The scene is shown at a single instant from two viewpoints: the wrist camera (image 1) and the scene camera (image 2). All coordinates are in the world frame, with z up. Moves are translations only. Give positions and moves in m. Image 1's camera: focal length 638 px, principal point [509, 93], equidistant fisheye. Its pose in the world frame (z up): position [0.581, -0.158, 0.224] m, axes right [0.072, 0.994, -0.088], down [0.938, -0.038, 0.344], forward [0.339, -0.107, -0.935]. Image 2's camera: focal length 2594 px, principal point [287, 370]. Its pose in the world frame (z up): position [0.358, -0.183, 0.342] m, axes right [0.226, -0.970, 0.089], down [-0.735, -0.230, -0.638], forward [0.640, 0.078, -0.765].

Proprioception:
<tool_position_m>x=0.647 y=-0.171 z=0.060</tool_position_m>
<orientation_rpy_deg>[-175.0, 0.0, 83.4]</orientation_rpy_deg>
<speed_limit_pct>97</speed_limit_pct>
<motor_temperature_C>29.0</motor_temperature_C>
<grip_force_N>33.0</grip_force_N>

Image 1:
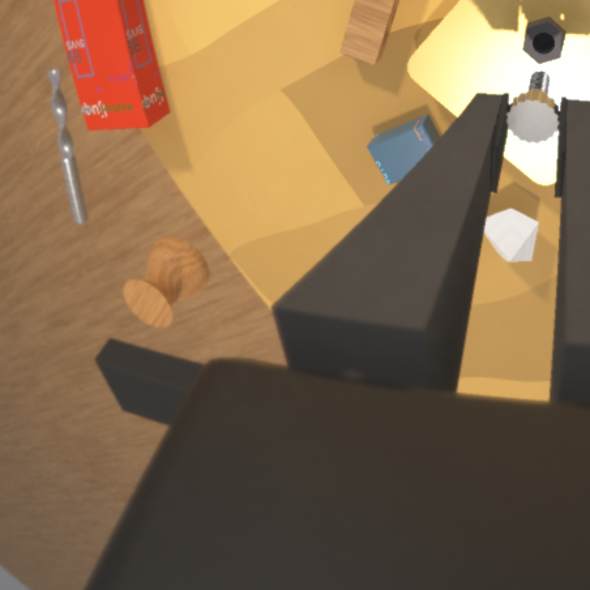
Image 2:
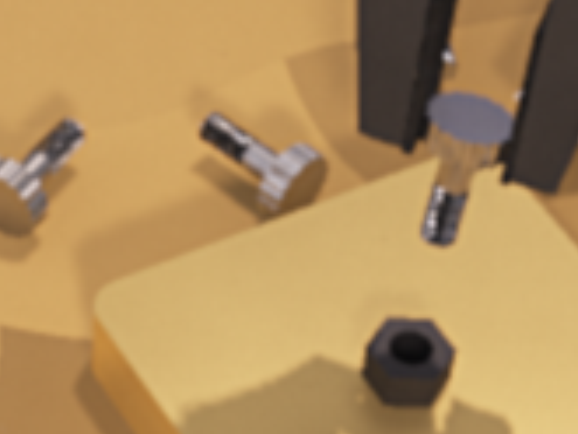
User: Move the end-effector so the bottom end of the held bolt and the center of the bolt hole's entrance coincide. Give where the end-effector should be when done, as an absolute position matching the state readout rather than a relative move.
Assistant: x=0.642 y=-0.171 z=0.038
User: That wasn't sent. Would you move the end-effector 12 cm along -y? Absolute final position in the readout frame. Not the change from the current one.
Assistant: x=0.647 y=-0.291 z=0.060
